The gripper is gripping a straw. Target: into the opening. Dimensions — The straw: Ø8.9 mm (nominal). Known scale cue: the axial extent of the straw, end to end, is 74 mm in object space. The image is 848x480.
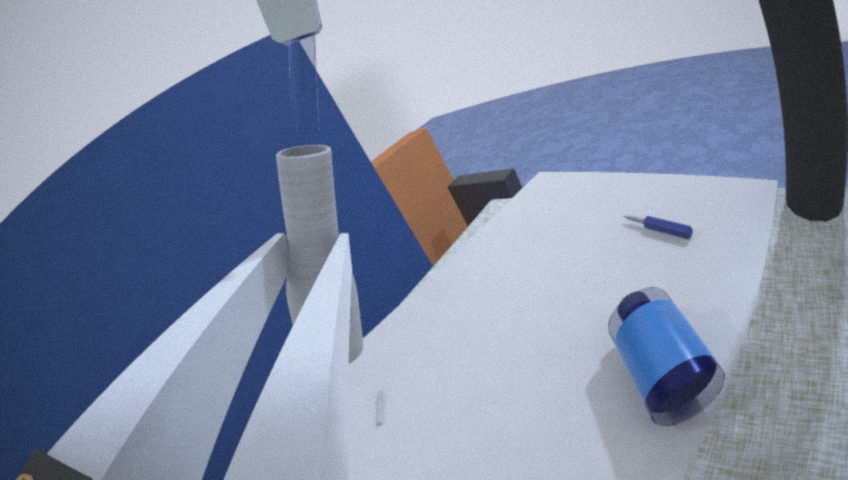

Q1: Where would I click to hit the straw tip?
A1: (306, 130)
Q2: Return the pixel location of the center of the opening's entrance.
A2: (303, 150)
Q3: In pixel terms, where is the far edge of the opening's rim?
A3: (303, 146)
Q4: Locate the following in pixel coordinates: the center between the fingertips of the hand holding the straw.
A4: (300, 37)
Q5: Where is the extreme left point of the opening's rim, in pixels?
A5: (279, 153)
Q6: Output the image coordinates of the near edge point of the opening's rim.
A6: (303, 155)
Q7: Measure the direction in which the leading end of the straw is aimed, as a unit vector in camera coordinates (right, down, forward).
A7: [-0.02, 0.88, 0.48]
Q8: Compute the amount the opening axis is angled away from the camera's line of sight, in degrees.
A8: 79
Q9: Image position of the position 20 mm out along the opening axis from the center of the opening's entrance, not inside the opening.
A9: (298, 91)
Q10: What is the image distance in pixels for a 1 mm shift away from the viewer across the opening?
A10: 0.6
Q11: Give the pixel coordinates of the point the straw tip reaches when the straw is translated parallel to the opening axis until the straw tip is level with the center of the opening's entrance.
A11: (307, 148)
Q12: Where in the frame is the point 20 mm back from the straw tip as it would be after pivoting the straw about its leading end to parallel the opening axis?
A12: (302, 71)
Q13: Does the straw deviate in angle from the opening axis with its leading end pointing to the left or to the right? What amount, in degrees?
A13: 0 degrees
